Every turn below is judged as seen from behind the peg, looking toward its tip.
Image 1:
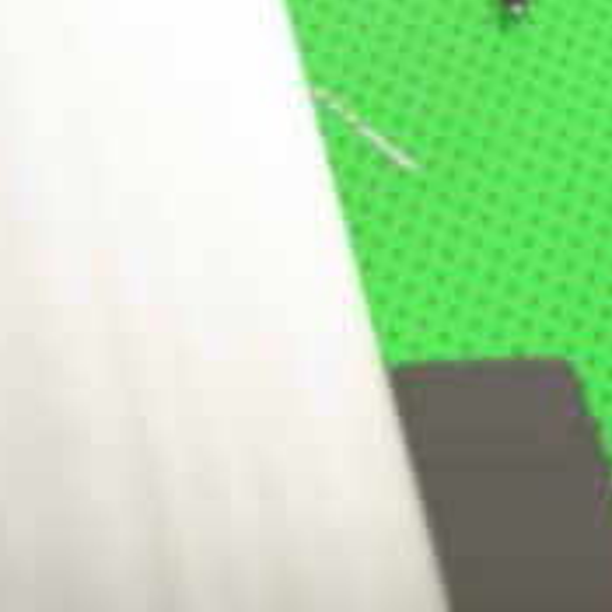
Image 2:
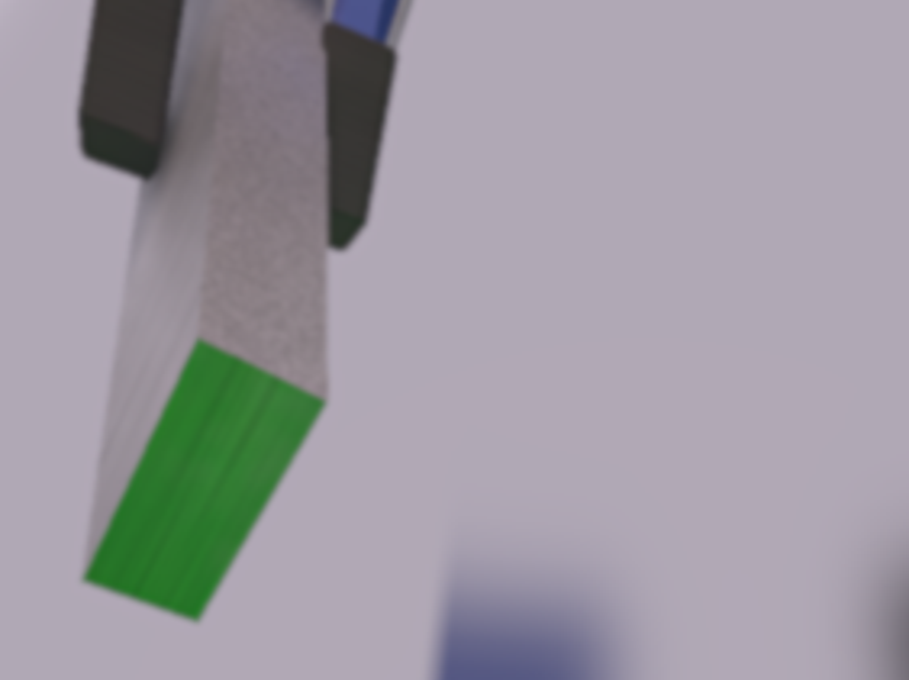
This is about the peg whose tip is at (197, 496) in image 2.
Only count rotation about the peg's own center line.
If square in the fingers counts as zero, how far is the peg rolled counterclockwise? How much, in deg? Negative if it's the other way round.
+11.5
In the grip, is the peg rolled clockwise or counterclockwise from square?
counterclockwise
